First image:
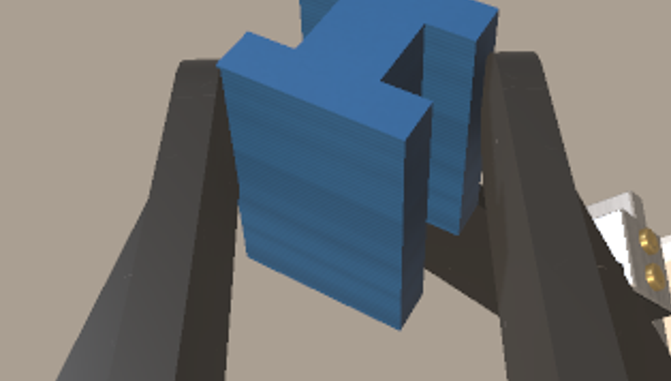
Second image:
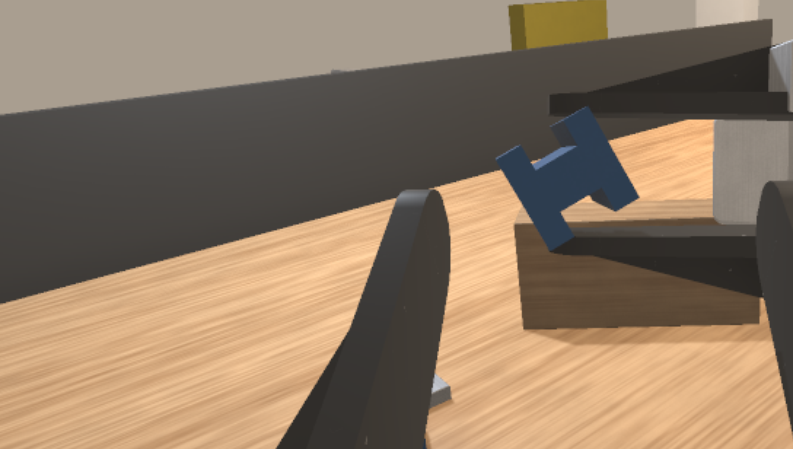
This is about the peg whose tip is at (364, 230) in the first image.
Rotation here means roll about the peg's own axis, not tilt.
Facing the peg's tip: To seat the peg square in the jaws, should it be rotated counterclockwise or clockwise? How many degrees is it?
clockwise, 30 degrees
